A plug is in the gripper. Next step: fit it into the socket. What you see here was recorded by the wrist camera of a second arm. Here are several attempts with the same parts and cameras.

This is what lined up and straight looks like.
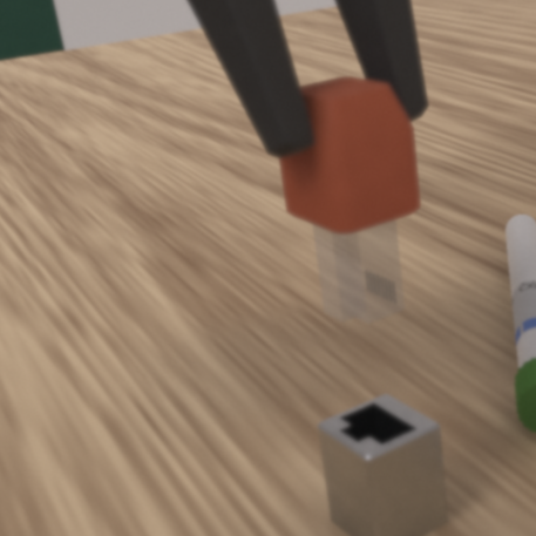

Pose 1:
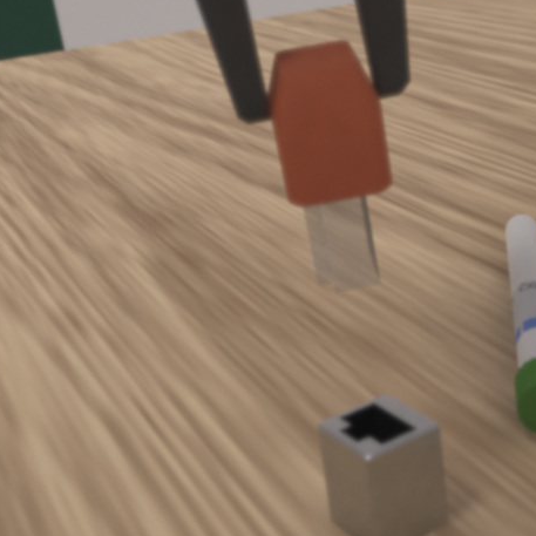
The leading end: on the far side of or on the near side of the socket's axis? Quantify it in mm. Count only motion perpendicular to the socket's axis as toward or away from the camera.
2.4 mm to the far side
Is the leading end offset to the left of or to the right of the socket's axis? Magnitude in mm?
1.0 mm left
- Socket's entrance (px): (377, 423)
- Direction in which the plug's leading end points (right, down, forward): [0.12, 0.86, 0.50]

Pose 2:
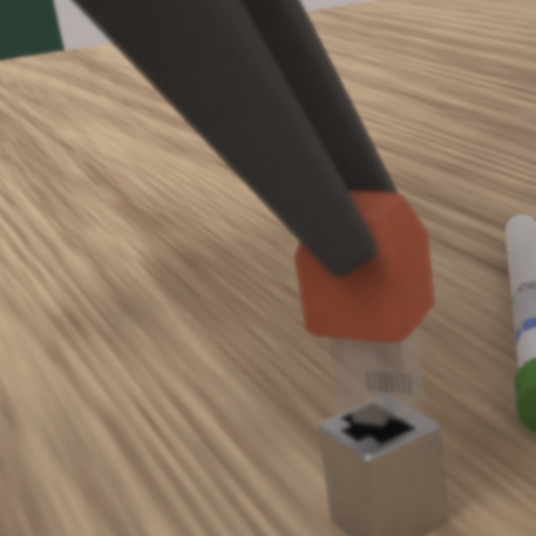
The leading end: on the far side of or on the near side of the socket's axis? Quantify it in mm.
1.6 mm to the near side
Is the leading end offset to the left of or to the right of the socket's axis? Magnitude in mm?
1.0 mm right
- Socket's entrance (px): (377, 423)
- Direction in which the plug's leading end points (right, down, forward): [0.09, 0.90, 0.43]

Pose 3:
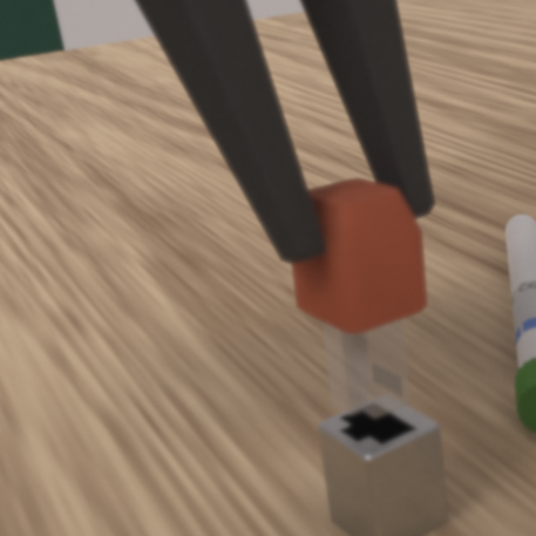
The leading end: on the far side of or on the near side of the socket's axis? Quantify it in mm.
2.1 mm to the near side
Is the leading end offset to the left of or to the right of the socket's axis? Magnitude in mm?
0.6 mm left
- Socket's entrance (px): (377, 423)
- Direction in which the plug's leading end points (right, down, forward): [0.07, 0.92, 0.38]

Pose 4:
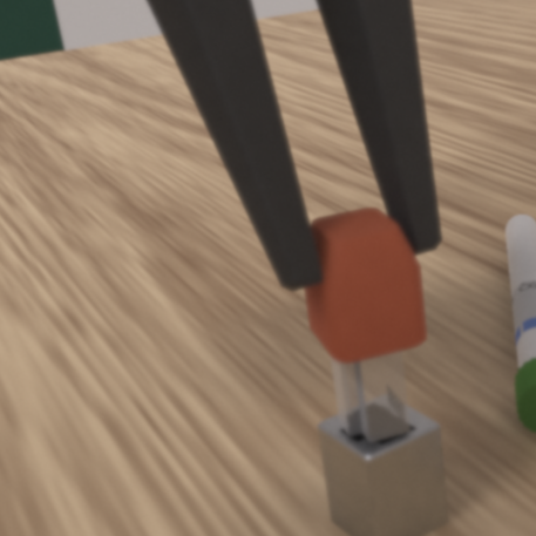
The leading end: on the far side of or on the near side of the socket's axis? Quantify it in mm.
0.1 mm to the near side
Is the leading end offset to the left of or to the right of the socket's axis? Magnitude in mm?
0.0 mm
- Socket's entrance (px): (377, 423)
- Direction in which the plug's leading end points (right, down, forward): [0.08, 0.91, 0.41]

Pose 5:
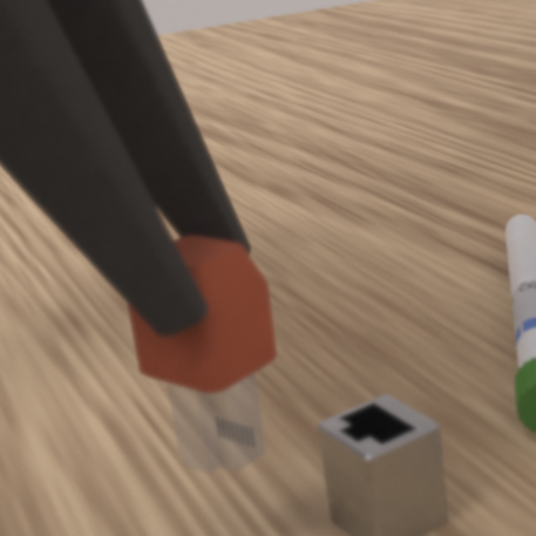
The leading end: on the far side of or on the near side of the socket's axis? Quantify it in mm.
2.3 mm to the near side
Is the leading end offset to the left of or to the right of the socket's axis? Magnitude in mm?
24.2 mm left
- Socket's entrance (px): (377, 423)
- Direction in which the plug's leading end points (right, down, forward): [0.06, 0.92, 0.39]

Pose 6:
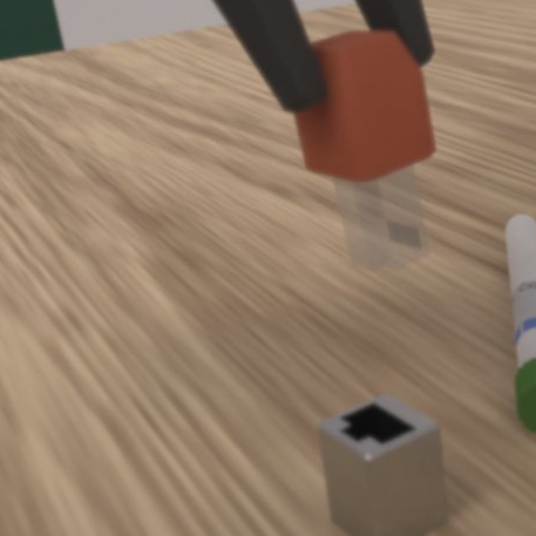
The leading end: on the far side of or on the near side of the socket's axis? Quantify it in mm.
6.0 mm to the far side
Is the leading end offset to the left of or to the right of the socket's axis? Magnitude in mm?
4.7 mm right
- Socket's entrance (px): (377, 423)
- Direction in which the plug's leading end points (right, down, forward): [0.17, 0.89, 0.41]

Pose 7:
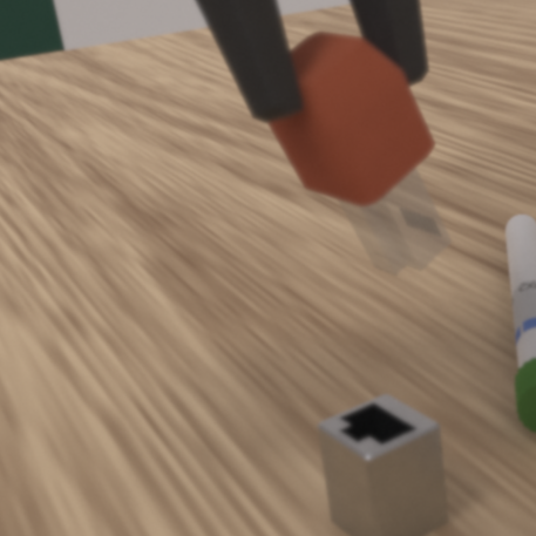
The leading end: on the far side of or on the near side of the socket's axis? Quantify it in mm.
0.1 mm to the far side
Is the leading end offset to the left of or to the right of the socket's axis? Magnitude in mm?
7.8 mm right
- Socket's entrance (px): (377, 423)
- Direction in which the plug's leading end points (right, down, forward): [0.37, 0.70, 0.61]
